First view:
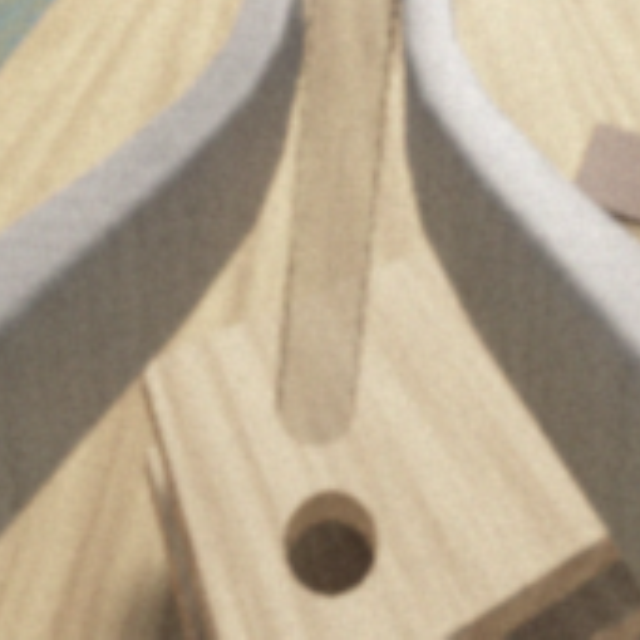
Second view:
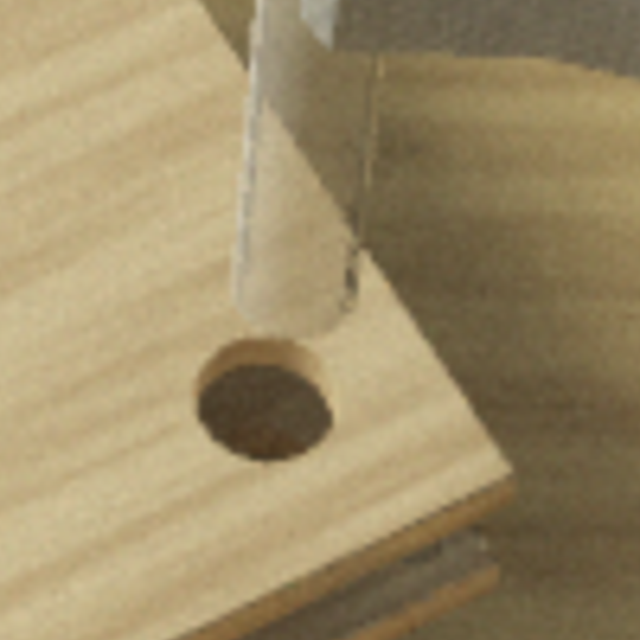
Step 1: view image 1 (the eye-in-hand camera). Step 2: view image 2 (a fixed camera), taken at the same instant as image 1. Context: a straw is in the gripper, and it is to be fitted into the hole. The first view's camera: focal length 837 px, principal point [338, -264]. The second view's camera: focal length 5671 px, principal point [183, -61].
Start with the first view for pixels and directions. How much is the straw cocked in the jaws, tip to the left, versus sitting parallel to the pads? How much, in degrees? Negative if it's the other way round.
6
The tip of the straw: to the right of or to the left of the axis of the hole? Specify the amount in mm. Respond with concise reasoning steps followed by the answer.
Tip at [315, 403], hole at [331, 540]
Gap along the axis ≈ 22.3 mm
Pushed straight in, it lands at [315, 548]
Its miss has a component of 15.3 px to the left
Scale that way ≈ 7.72 px/mm
Offset = 15.3 / 7.72 = 2.0 mm
Answer: 2.0 mm left
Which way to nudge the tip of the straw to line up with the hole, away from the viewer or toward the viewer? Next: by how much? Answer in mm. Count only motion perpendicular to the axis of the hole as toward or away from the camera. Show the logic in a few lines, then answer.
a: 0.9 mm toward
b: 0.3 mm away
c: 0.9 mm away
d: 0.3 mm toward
The first view: tip at [315, 403], hole at [331, 540]
The second view: tip at [294, 288], hole at [266, 398]
Let g be the gap along the axis, d the offset away from the first view's camera, and s the offset to the right in the first view
s ≈ -2.0 mm
In the first view it looks 12.3 mm out along the axis: 0.59 g + 0.81 d + 0.01 s = 12.3
In the second view it looks 1.3 mm across the axis (right is positive): -0.98 d - 0.19 s = 1.3
Solving: g = 22.2 mm, d = -0.9 mm
Answer: c
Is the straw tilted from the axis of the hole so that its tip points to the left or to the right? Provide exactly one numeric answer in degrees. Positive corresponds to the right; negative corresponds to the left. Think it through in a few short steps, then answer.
Tip at [315, 403]
50 mm back along its center line: [350, 34]
If it were straight, that would be at [313, 32]
The difference has a component of 36.6 px to the right
At about 8.8 px/mm, that's 36.6 / 8.8 = 4.2 mm
Its top leans asin(4.2 / 50) = 5° that way, so its tip points to the left
Answer: -5
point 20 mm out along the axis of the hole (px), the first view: [331, 411]
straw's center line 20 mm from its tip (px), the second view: [309, 145]
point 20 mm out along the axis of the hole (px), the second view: [279, 281]
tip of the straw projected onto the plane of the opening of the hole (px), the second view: [278, 417]
